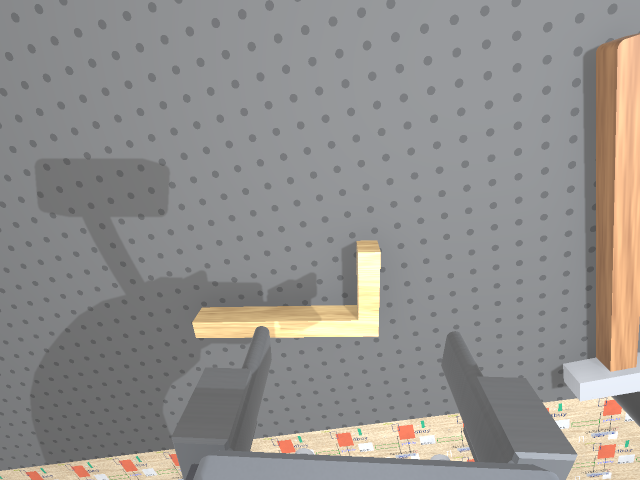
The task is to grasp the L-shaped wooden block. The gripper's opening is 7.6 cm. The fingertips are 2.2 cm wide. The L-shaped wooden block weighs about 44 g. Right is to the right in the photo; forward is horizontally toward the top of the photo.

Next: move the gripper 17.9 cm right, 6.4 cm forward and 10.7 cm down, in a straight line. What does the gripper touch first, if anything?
Nothing

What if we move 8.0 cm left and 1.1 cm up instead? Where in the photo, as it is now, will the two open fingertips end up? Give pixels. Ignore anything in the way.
(81, 355) and (256, 360)

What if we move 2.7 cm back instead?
(274, 387) and (434, 393)

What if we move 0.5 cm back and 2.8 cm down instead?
(281, 314) and (425, 318)

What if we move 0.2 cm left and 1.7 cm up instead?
(258, 373) and (451, 380)

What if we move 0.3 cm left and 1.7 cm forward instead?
(262, 312) and (443, 316)

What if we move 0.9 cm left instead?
(250, 343) and (421, 348)

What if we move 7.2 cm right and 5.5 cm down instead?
(408, 284) and (539, 287)

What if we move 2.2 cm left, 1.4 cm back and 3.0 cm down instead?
(244, 325) and (382, 329)
